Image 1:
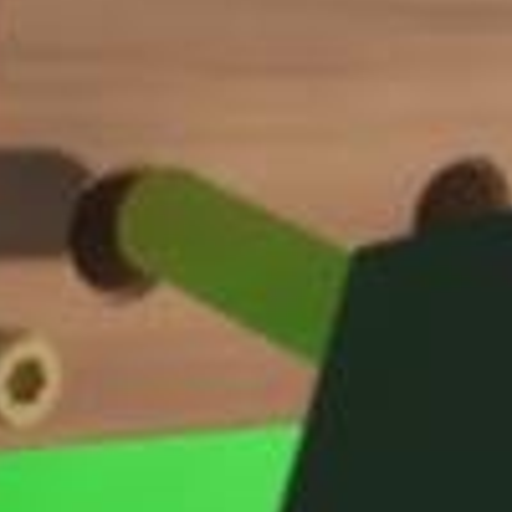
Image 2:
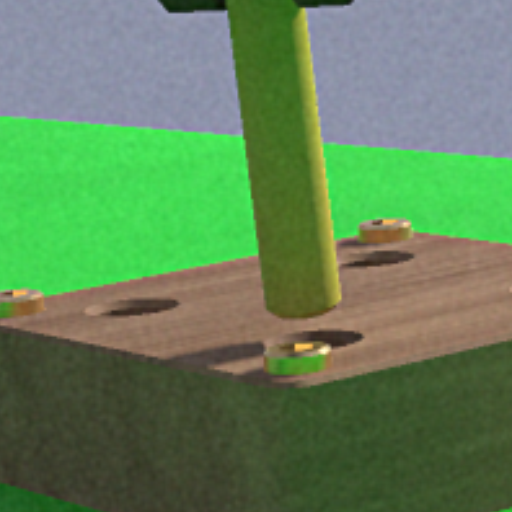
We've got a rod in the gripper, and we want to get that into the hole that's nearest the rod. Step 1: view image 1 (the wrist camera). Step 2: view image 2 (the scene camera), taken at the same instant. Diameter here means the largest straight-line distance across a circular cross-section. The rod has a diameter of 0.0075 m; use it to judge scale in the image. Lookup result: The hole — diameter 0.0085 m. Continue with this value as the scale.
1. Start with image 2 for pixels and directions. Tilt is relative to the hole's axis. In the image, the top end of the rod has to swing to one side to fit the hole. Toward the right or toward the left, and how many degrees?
Toward the right, 3°
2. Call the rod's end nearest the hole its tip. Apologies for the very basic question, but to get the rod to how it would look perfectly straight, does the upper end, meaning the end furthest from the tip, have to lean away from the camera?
Yes
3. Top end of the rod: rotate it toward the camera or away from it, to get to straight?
Away
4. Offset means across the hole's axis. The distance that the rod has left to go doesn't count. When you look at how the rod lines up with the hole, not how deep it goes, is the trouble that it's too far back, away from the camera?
Yes
